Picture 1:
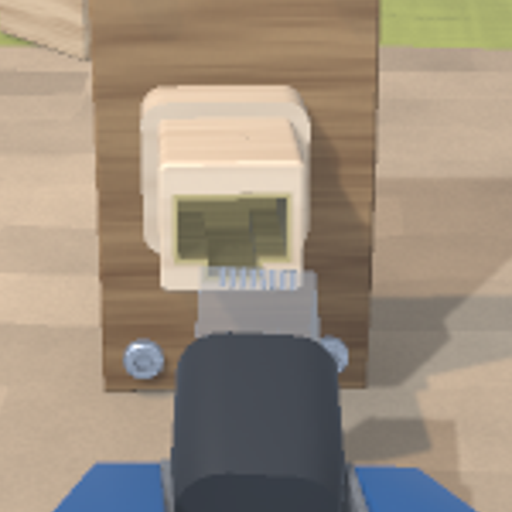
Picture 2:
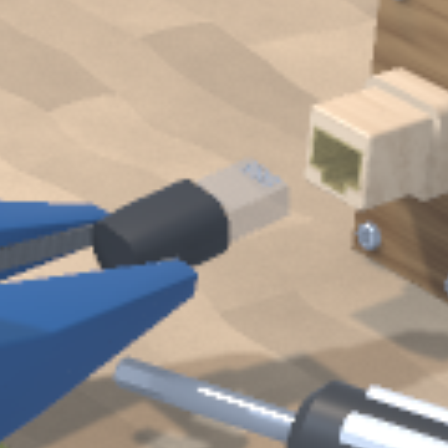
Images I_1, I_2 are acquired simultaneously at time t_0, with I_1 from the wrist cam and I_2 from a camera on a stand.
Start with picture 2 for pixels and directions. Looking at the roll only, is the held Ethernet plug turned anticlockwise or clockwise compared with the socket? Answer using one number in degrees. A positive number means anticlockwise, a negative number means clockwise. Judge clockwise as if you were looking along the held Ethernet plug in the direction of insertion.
-3

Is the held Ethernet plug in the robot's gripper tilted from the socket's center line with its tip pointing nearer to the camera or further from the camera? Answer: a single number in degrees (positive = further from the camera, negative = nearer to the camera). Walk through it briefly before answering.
If it were straight, the held Ethernet plug would be seen about 51° from end-on
It's seen about 59° from end-on
Its back end leans 59 - 51 = 8° further from the camera, so its tip points nearer to the camera
Answer: -8

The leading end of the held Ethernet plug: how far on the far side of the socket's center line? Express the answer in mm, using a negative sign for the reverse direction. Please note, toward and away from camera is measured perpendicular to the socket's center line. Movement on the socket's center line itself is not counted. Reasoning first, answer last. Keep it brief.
Picture 2: tip at (270, 185), socket at (336, 158)
Picture 1: tip at (255, 294), socket at (232, 228)
Let g be the gap along the axis, d the offset away from picture 2's camera, and s the offset downward in picture 2
s ≈ 0.9 mm
In picture 2 it looks 12.8 mm out along the axis: 0.76 g + 0.64 d = 12.8
In picture 1 it looks 1.5 mm across the axis (right is positive): -0.88 d + 0.47 s = 1.5
Solving: g = 17.9 mm, d = -1.2 mm
Answer: -1.2

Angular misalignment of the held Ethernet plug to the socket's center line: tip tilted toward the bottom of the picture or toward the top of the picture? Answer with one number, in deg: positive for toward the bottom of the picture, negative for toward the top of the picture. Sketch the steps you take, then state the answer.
Tip at (270, 185)
30 mm back along its center line: (138, 245)
If it were straight, that would be at (143, 227)
The difference has a component of 16.2 px toward the bottom of the picture
At about 5.68 px/mm, that's 16.2 / 5.68 = 2.9 mm
Its back end leans asin(2.9 / 30) = 6° that way, so its tip points toward the top of the picture
Answer: -6

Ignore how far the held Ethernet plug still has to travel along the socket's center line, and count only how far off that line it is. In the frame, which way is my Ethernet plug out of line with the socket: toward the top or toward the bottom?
bottom

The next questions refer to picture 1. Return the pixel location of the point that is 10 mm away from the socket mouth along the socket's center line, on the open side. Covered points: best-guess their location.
(237, 264)

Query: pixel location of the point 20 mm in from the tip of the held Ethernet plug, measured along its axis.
(256, 414)

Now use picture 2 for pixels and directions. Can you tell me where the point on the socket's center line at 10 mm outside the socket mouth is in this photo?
(296, 171)

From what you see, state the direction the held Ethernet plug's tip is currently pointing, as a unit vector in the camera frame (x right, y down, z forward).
[0.79, -0.36, 0.49]

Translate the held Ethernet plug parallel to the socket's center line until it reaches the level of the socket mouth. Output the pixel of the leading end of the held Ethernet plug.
(341, 161)

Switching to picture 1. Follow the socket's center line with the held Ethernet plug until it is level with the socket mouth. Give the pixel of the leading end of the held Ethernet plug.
(245, 228)
